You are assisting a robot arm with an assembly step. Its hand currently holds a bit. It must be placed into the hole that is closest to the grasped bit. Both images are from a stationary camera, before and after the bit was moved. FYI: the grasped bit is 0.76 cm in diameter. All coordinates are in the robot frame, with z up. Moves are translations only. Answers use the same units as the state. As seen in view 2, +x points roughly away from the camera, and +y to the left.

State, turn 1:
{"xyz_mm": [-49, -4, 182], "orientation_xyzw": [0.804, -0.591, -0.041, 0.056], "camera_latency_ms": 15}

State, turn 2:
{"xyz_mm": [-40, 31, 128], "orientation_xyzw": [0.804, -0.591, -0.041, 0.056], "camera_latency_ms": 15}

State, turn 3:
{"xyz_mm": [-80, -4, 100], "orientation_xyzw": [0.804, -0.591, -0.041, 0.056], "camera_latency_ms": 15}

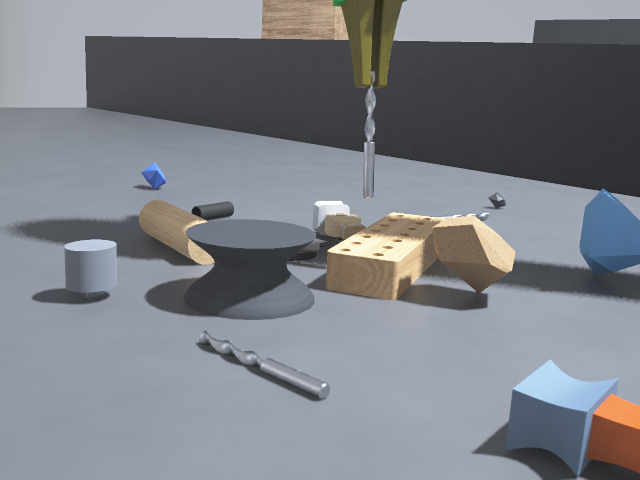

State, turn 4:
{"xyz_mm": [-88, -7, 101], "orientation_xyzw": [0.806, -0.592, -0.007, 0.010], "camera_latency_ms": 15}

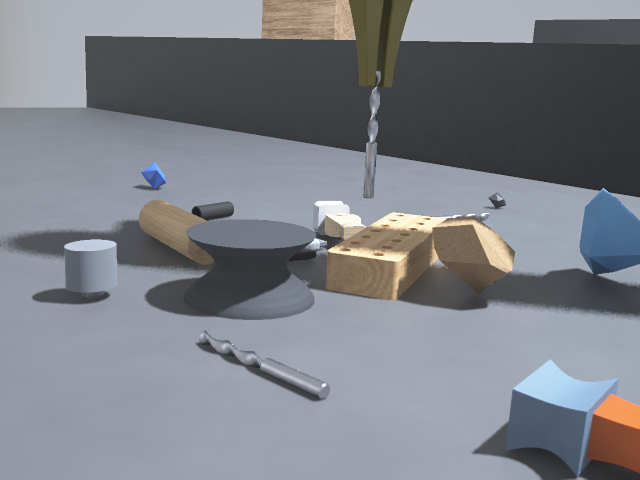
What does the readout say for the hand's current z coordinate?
101 mm

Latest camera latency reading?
15 ms

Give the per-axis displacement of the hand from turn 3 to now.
[-8, -3, 1]

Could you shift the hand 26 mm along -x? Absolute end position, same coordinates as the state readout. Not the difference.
[-114, -7, 101]
